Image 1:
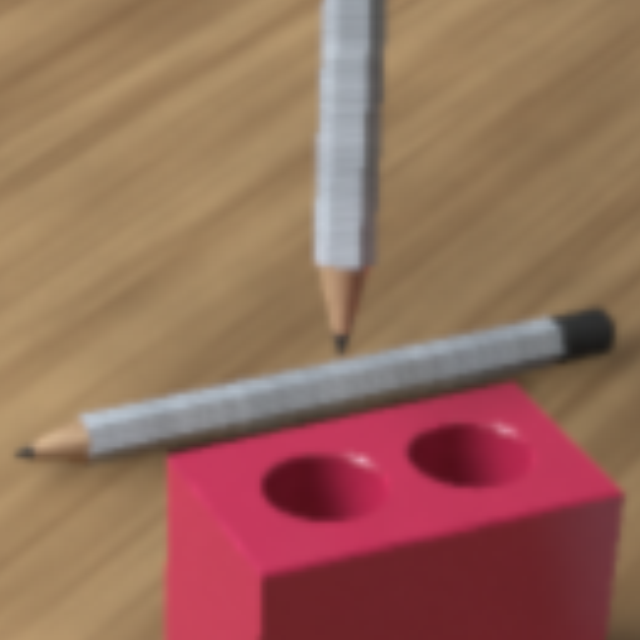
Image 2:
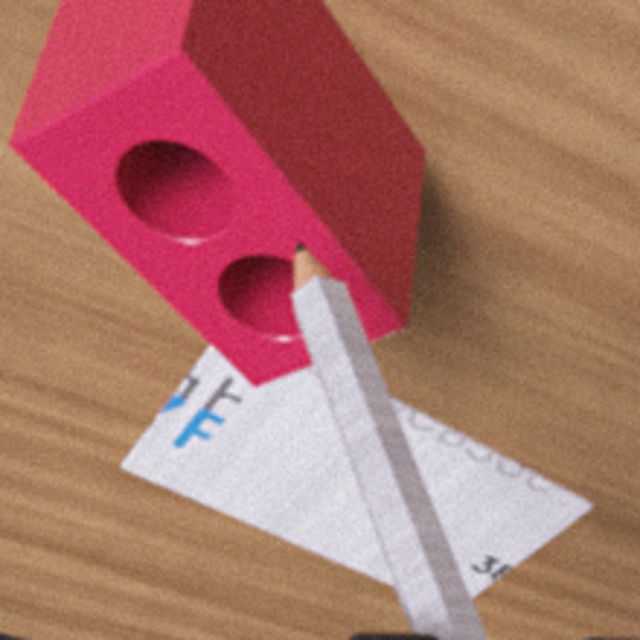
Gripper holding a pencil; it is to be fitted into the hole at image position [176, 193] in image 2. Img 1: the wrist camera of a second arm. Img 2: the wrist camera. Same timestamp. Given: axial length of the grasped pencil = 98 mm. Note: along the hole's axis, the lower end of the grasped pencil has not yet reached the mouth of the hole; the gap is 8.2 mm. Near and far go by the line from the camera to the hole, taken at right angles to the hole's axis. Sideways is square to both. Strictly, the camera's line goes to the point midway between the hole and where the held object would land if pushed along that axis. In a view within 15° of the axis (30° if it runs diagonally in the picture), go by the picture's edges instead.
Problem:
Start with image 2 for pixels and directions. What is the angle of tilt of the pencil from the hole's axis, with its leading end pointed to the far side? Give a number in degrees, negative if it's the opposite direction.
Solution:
9
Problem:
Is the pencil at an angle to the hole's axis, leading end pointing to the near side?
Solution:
No
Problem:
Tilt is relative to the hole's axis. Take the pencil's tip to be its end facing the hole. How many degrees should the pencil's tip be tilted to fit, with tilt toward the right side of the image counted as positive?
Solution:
19°
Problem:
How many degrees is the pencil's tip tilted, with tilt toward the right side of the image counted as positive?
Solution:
-19°
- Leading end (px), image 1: [340, 355]
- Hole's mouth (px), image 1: [325, 486]
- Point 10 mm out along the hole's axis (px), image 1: [328, 411]
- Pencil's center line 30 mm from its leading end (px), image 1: [351, 94]
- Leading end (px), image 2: [298, 244]
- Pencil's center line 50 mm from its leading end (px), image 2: [414, 545]
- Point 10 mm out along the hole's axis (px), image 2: [162, 247]
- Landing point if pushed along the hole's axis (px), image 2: [306, 200]
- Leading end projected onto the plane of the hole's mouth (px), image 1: [337, 415]
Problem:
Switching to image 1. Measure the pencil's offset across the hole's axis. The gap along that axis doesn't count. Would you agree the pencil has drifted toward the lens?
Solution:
No
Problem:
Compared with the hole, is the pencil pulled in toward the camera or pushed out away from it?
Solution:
Pushed out
